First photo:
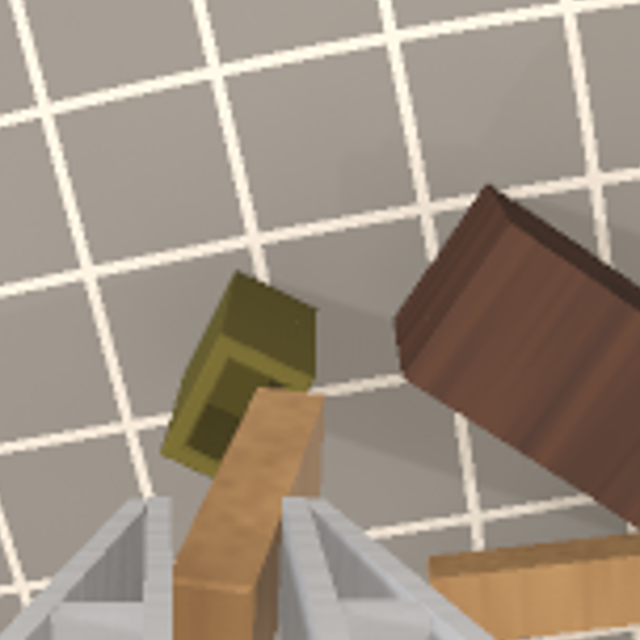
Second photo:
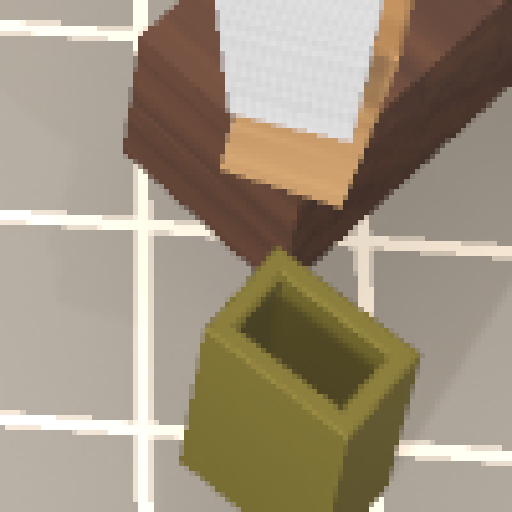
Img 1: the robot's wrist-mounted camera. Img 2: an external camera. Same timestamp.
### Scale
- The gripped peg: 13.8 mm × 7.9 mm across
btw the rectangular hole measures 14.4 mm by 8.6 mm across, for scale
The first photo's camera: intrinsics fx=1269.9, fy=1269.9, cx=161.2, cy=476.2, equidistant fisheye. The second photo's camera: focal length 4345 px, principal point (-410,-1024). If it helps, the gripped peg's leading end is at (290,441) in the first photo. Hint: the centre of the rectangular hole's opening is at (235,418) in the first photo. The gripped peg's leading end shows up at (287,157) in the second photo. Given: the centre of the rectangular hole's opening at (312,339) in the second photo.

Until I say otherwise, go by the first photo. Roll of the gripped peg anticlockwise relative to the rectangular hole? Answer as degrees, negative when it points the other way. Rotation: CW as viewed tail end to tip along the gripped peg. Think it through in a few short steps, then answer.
Across its tip, its midline runs from (261,438) to (319,444)
Matched to the rectangular hole, that would run from (264,428) to (316,455)
So it's rolled about 24° anticlockwise
Answer: +24
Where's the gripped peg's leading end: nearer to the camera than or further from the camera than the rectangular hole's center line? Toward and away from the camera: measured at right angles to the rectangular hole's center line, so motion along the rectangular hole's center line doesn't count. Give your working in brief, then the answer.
The first photo: tip at (290,441), rectangular hole at (235,418)
The second photo: tip at (287,157), rectangular hole at (312,339)
Let g be the gap along the axis, d the offset away from the first photo's camera, and s the offset to the right in the first photo
s ≈ 7.3 mm
In the first photo it looks 1.6 mm out along the axis: 0.39 g + 0.92 d - 0.05 s = 1.6
In the second photo it looks 18.2 mm out along the axis: 0.49 g - 0.09 d + 0.87 s = 18.2
Solving: g = 22.8 mm, d = -7.5 mm
Answer: nearer
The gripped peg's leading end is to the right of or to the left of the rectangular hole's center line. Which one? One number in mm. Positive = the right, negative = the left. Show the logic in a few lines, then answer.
Tip at (290,441), rectangular hole at (235,418)
Gap along the axis ≈ 22.8 mm
Pushed straight in, it lands at (295,373)
Its miss has a component of 53.6 px to the right
Scale that way ≈ 7.35 px/mm
Offset = 53.6 / 7.35 = 7.3 mm
Answer: +7.3
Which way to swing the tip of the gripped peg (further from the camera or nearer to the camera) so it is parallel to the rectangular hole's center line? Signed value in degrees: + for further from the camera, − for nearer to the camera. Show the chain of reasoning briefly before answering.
If it were straight, the gripped peg would be seen about 24° from end-on
It's seen about 29° from end-on
Its tail end leans 29 - 24 = 5° further from the camera, so its tip points nearer to the camera
Answer: +5
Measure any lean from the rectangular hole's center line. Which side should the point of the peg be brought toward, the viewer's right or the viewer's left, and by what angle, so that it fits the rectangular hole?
The viewer's left, 8°
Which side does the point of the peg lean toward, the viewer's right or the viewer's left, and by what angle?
The viewer's right, 8°
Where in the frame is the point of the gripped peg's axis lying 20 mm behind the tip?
(256,527)
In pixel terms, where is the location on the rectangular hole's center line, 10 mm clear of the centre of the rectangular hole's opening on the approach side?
(230,447)
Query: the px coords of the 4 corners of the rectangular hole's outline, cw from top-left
(229,360), (287,388), (241,473), (185,447)
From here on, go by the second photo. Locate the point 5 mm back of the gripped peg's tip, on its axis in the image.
(293,140)
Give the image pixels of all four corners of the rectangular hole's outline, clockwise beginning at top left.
(283,275), (387,353), (342,406), (238,326)
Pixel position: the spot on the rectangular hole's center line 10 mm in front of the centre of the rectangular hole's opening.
(322,295)
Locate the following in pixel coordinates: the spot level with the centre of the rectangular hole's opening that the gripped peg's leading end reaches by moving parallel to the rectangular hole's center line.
(267,262)
